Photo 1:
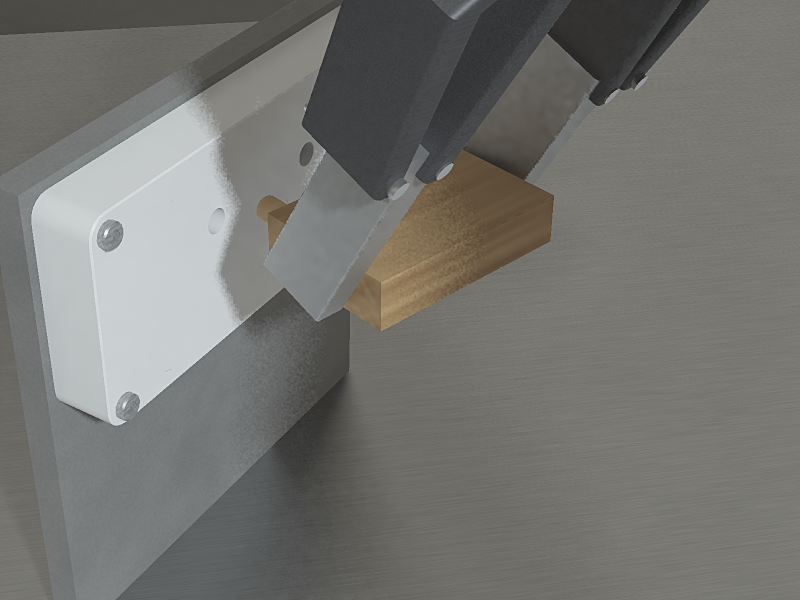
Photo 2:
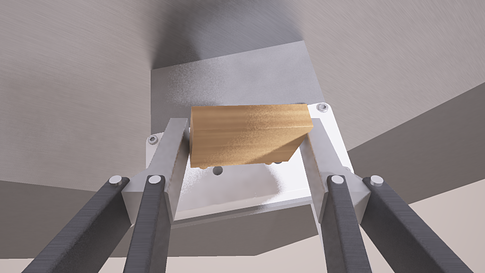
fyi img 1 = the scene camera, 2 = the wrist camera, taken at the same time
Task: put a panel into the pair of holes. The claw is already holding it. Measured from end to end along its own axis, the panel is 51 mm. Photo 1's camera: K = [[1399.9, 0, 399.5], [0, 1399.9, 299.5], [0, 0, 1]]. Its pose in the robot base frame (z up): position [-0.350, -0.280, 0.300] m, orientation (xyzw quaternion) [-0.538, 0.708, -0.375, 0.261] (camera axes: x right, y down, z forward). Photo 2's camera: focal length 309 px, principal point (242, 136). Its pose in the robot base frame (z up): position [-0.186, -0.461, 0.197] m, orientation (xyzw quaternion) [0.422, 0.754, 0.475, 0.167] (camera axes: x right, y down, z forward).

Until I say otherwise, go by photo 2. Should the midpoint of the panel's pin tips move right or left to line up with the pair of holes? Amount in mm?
right, 6.5 mm

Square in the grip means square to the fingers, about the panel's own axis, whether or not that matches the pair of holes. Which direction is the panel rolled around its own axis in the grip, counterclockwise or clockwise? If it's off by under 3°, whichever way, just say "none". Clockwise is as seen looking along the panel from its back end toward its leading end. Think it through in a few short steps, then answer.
Across its leading end, its midline runs from (197, 165) to (272, 160)
Square in the fingers, that would run from (197, 159) to (273, 165)
So it's rolled about 9° counterclockwise
=> counterclockwise

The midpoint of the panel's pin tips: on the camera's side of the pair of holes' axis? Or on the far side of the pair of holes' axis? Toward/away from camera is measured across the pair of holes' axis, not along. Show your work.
Photo 2: leading end at (236, 162), pair of holes at (247, 164)
Photo 1: leading end at (326, 179), pair of holes at (263, 186)
Let g be the gap along the axis, d the offset away from photo 2's camera, and s the offset to the right in photo 2
s ≈ -6.5 mm
In photo 2 it looks 2.9 mm out along the axis: 0.41 g + 0.91 d + 0.04 s = 2.9
In photo 1 it looks 14.5 mm out along the axis: 0.86 g + 0.34 d - 0.37 s = 14.5
Solving: g = 15.4 mm, d = -3.5 mm
=> camera's side

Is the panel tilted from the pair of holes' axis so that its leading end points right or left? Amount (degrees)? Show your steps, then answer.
Leading end at (236, 162)
50 mm back along its center line: (253, 117)
If it were straight, that would be at (222, 117)
The difference has a component of 30.3 px right
At about 2.18 px/mm, that's 30.3 / 2.18 = 13.9 mm
Its back end leans asin(13.9 / 50) = 16° that way, so its leading end points left
=> left, 16°

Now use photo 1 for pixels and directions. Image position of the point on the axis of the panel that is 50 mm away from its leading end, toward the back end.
(468, 259)

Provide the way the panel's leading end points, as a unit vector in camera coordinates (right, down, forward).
[-0.68, -0.42, 0.60]

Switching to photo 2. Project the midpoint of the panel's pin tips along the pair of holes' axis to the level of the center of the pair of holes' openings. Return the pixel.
(239, 172)

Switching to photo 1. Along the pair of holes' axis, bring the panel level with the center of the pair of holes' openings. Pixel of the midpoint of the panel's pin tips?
(276, 162)

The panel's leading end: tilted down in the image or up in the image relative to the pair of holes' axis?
up
